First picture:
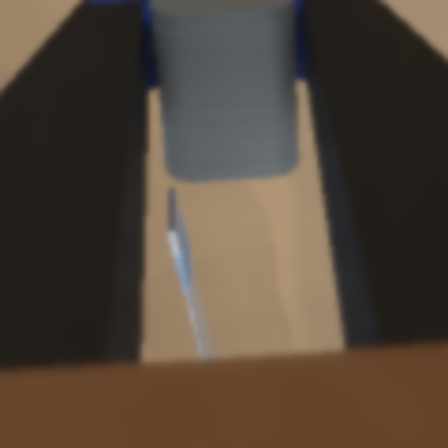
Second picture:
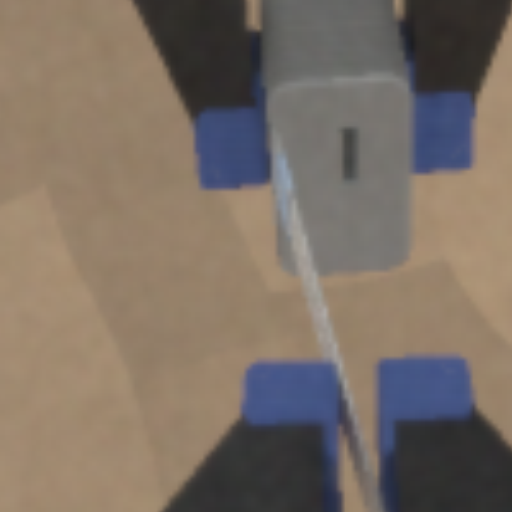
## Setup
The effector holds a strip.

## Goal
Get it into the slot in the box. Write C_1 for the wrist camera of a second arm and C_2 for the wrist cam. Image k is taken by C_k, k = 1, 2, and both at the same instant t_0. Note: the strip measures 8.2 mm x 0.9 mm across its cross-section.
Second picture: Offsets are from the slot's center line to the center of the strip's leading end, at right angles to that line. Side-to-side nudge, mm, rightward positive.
8.8 mm

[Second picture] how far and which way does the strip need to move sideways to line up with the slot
8.8 mm right

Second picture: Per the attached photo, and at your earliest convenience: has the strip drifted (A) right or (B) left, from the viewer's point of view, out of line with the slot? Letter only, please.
B

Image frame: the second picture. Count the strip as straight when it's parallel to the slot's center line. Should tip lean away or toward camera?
away

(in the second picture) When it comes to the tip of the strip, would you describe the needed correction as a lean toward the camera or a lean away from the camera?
Away

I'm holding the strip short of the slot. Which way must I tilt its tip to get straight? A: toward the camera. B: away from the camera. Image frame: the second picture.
B

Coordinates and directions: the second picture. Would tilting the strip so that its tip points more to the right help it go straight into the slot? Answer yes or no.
yes

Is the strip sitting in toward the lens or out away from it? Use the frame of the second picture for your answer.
in
